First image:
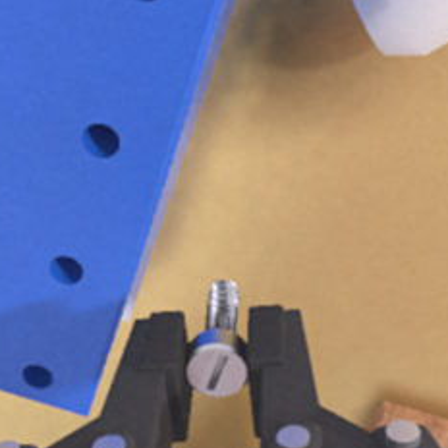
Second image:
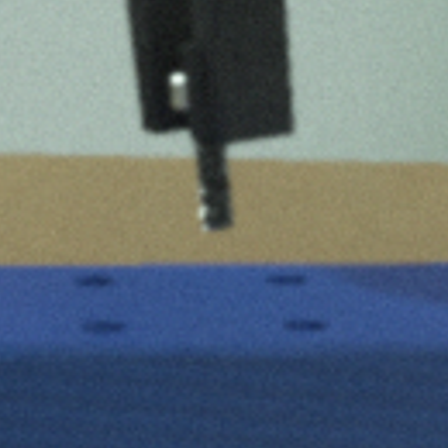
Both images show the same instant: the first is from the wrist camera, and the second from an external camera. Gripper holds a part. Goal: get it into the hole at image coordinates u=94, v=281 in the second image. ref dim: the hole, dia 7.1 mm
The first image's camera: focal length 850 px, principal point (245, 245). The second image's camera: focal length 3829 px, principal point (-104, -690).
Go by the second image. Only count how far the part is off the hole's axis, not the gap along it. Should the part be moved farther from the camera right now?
No
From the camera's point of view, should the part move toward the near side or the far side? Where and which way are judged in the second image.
Toward the near side.
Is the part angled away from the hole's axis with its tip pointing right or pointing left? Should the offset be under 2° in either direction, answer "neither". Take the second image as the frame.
right
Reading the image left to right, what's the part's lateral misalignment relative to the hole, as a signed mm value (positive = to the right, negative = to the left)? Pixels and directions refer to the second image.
+20.5 mm
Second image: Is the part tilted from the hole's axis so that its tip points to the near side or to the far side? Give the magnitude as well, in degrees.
near side, 2.1°
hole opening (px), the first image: (100, 141)
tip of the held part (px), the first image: (223, 291)
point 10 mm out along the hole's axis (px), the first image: (87, 166)
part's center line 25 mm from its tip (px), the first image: (217, 368)
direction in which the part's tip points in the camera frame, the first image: [0.02, -0.49, 0.87]
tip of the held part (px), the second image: (218, 228)
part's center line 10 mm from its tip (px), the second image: (212, 168)
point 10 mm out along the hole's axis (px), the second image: (94, 218)
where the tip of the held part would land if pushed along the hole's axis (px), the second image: (218, 238)
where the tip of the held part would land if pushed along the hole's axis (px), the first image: (224, 286)
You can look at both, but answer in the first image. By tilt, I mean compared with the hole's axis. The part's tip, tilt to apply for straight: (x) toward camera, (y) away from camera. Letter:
x
